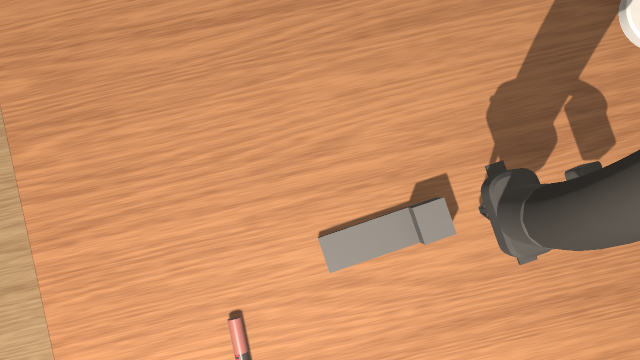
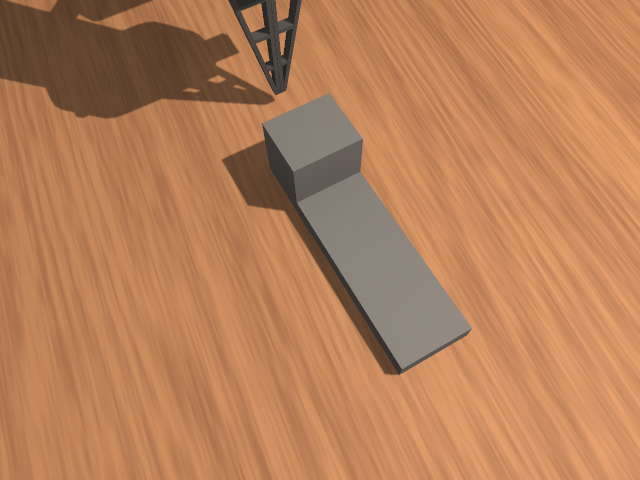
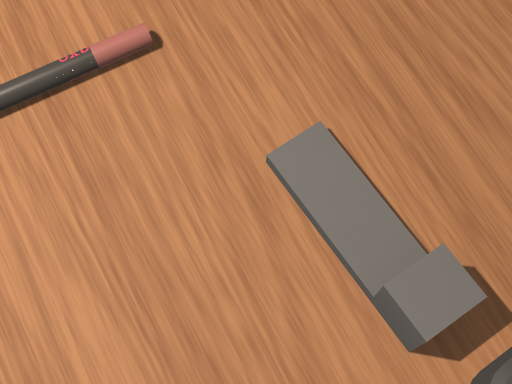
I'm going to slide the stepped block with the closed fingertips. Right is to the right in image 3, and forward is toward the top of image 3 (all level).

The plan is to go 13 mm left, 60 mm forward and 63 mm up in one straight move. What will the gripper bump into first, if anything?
Nothing
